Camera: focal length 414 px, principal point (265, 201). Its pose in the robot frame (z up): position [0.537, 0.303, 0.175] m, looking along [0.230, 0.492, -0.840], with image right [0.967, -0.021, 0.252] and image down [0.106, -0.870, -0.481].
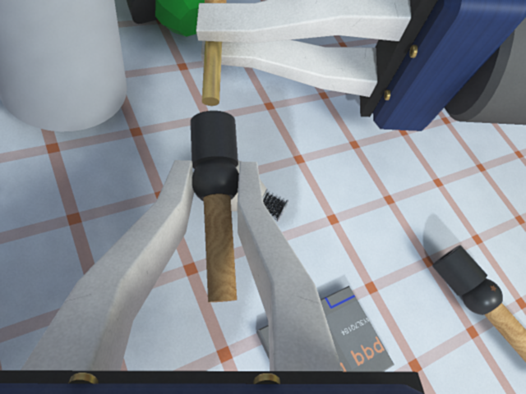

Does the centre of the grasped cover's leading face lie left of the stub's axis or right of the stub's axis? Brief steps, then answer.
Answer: Leading end at (212, 120), stub at (210, 101)
Gap along the axis ≈ 15.4 mm
Pushed straight on, it lands at (214, 86)
Its miss has a component of 3.1 px right
Scale that way ≈ 2.41 px/mm
Offset = 3.1 / 2.41 = 1.3 mm
=> right
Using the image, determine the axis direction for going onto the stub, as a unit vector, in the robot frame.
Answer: [-0.03, 0.97, 0.23]
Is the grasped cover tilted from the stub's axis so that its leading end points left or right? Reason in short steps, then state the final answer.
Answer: Leading end at (212, 120)
50 mm back along its center line: (219, 246)
If it were straight, that would be at (207, 246)
The difference has a component of 12.6 px right
At about 2.79 px/mm, that's 12.6 / 2.79 = 4.5 mm
Its rear end leans asin(4.5 / 50) = 5° that way, so its leading end points left
=> left
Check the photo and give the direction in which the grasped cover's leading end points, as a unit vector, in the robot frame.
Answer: [-0.12, 0.97, 0.21]
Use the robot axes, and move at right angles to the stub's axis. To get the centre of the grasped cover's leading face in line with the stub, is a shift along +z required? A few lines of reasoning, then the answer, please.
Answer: Move right ≈ -1.3 mm, along [0.99, 0.01, 0.11]
Move farther from the camera ≈ 12.3 mm, along [0.11, 0.23, -0.97]
z: -1.3 × 0.11 + 12.3 × -0.97 = -12.1 mm
=> no
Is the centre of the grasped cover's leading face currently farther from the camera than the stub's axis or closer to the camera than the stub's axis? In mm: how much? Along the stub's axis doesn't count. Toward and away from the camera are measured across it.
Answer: 12.3 mm closer
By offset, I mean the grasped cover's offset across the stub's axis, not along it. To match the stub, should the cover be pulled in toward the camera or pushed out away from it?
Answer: Pushed out
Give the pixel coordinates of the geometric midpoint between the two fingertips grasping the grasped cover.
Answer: (216, 177)
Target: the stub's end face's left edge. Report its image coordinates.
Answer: (201, 100)
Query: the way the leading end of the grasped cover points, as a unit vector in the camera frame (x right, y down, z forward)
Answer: [-0.08, -0.96, 0.27]
